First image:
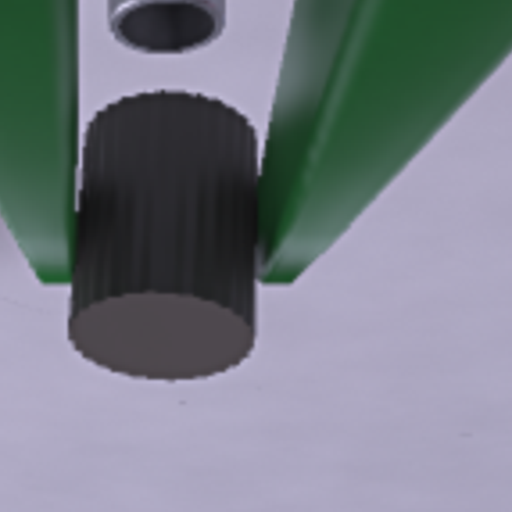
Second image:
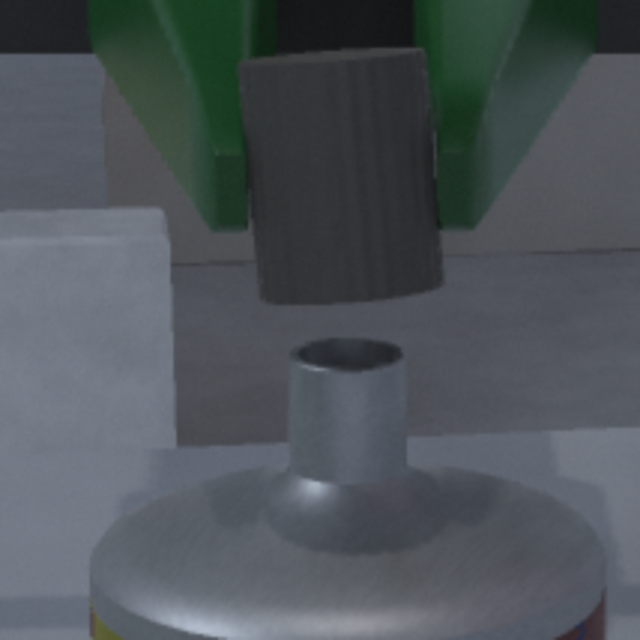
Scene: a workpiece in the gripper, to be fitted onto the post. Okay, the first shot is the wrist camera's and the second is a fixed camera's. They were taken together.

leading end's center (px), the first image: [170, 142]
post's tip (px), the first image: [166, 26]
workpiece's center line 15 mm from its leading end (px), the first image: [163, 282]
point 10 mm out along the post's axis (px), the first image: [169, 124]
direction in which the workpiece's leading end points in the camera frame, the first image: [0.07, -0.85, 0.53]
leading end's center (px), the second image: [352, 291]
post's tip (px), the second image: [346, 353]
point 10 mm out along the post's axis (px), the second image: [345, 246]
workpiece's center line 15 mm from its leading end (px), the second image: [337, 120]
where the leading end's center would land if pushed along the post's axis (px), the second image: [353, 377]
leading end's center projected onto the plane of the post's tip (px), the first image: [168, 67]

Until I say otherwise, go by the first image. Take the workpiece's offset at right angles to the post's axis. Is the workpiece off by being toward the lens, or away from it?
Away from the lens, 7.7 mm.

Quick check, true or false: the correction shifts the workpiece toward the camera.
True

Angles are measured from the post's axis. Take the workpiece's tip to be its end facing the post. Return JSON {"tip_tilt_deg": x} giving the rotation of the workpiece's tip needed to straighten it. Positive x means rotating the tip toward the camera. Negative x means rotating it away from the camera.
{"tip_tilt_deg": 8}

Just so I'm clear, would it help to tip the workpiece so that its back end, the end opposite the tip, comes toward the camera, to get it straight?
No

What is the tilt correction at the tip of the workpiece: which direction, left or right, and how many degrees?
Left, 4°

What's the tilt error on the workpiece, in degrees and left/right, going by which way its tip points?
4° right

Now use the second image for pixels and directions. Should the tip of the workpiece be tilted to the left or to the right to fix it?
The tip should be tilted to the left.

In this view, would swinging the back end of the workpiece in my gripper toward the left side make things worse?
Yes
